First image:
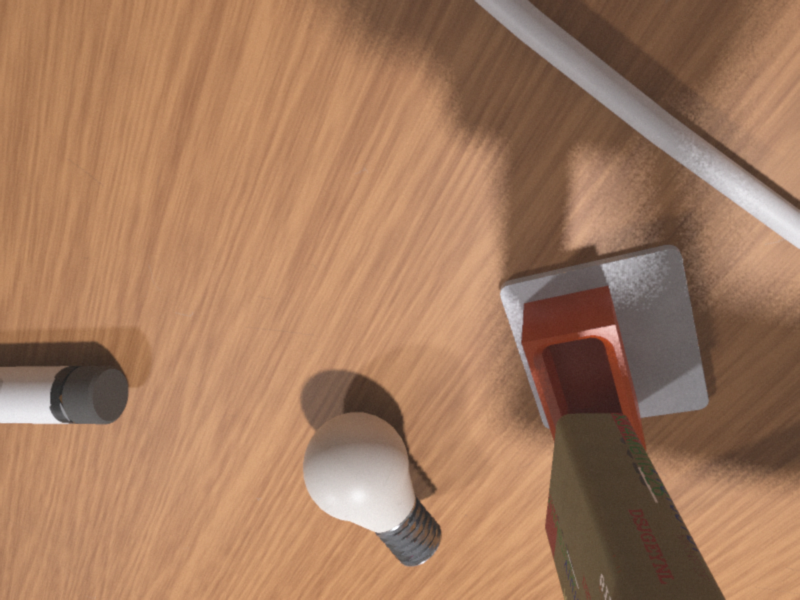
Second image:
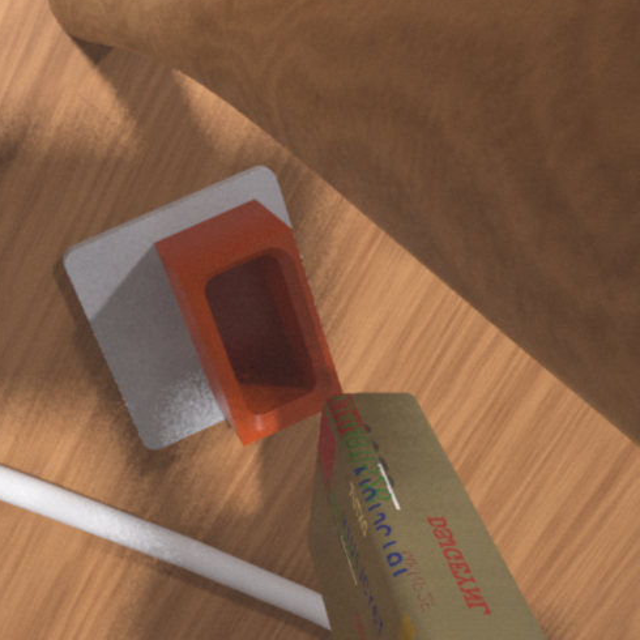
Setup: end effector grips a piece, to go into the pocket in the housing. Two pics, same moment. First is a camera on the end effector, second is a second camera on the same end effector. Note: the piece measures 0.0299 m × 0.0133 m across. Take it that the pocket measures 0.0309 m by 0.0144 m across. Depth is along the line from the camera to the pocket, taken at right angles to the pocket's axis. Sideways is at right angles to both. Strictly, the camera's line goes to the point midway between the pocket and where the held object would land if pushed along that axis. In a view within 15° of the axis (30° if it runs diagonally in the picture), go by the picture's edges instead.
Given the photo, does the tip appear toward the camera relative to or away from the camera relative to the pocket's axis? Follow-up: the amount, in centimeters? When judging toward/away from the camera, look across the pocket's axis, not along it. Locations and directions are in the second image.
0.7 cm away

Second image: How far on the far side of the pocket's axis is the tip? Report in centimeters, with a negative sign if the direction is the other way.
+0.7

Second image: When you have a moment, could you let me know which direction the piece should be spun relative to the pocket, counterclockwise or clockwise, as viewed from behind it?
Counterclockwise

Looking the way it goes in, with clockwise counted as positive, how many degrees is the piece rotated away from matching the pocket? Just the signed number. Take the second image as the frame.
+19
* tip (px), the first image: (584, 476)
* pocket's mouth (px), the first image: (585, 398)
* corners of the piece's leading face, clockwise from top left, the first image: (556, 412), (630, 411), (609, 533), (543, 534)
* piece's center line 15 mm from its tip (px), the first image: (607, 536)
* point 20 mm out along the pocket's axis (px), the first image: (590, 458)
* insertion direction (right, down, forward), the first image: [0.20, -0.51, 0.84]
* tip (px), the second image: (359, 474)
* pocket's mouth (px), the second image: (266, 342)
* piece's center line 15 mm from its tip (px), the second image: (389, 553)
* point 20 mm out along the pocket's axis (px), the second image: (313, 399)
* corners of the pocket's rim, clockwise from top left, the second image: (203, 286), (279, 253), (324, 394), (254, 425)
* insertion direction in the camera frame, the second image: [-0.20, -0.34, 0.92]
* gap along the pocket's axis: 3.1 cm
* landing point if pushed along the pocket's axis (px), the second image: (278, 372)
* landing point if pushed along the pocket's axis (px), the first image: (578, 376)

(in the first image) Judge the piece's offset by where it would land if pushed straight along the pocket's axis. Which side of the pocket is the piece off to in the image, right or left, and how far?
Left, 1 mm
